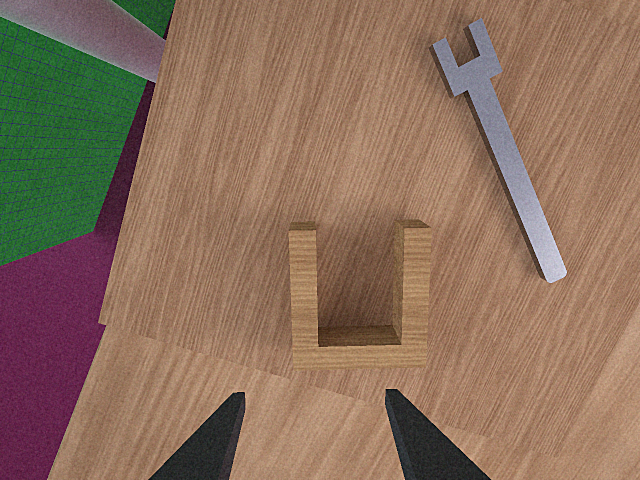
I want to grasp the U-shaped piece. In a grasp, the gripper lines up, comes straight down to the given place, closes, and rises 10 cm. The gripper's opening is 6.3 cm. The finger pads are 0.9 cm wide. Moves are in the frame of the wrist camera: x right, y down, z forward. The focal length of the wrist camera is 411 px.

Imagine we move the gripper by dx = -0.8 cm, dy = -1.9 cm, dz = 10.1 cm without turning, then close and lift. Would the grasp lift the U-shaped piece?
Yes.

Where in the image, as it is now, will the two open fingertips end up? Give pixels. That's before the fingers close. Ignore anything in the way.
(260, 315) and (350, 313)

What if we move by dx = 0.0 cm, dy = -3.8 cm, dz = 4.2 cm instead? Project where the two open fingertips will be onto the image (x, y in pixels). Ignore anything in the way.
(259, 301) and (373, 299)

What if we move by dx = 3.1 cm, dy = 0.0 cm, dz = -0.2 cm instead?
(314, 400) and (455, 397)

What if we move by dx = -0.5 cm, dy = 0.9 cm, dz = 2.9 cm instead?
(245, 394) and (366, 391)

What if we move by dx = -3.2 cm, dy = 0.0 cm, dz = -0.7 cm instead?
(169, 405) and (315, 402)
